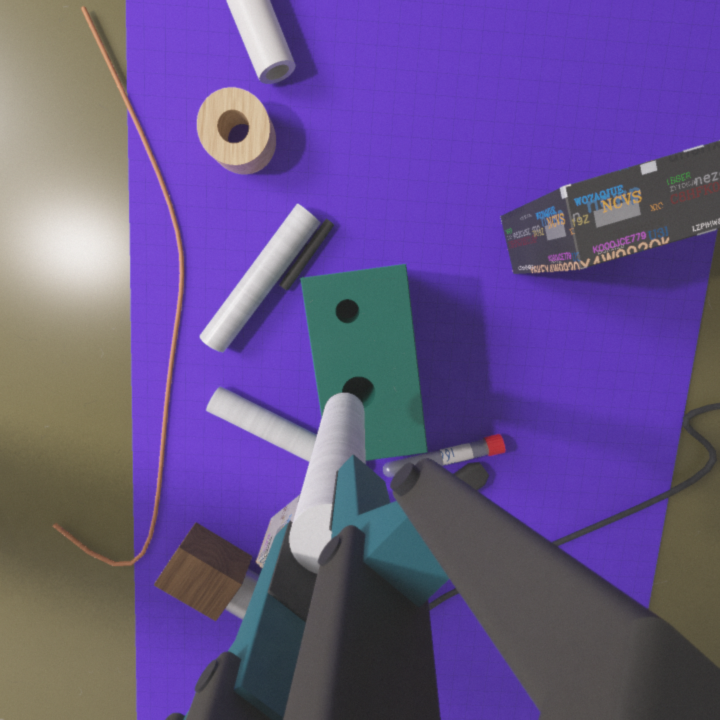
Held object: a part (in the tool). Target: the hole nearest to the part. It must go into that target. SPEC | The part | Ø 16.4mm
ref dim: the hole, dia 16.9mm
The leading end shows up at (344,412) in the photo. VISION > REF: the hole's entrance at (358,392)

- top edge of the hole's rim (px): (358,376)
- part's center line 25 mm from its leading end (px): (341,432)
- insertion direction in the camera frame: [-0.02, -0.16, 0.99]
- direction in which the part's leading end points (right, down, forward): [0.00, -0.17, 0.98]
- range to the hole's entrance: 22.9 cm
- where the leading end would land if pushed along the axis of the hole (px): (345,390)
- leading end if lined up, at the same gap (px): (360,415)

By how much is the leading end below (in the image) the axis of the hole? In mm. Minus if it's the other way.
-1

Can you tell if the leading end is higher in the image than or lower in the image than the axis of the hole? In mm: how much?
1 mm higher

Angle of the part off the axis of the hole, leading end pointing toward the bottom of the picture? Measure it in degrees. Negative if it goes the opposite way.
-1

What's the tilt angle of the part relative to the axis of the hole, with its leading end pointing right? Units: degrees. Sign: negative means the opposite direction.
1
